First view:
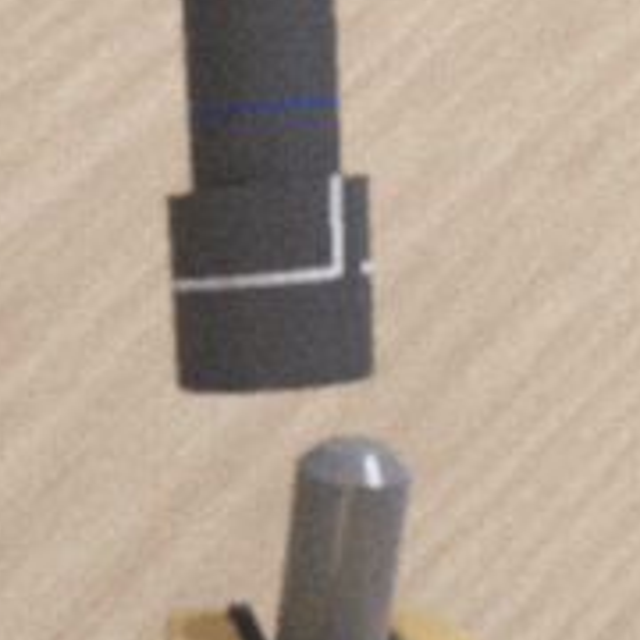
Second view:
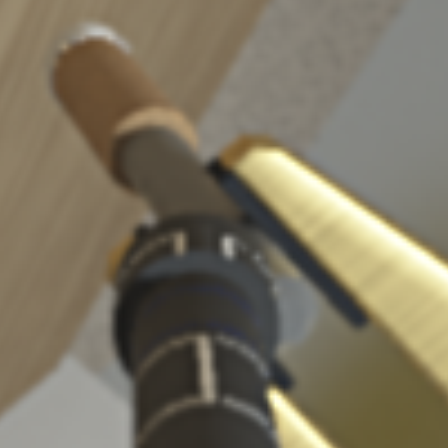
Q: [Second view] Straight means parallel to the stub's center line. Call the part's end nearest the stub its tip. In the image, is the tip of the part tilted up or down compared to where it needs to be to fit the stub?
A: down
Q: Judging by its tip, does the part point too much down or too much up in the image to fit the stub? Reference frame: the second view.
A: down
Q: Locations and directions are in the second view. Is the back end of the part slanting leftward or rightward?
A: It slants leftward.
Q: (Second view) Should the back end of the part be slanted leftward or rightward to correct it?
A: It should be slanted rightward.
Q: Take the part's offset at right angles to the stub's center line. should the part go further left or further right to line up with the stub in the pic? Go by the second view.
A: further right
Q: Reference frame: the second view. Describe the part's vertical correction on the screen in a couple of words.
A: Move it down
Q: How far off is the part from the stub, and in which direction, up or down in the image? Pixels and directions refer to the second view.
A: 4.3 mm up
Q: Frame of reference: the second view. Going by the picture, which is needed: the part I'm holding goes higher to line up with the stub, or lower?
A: lower
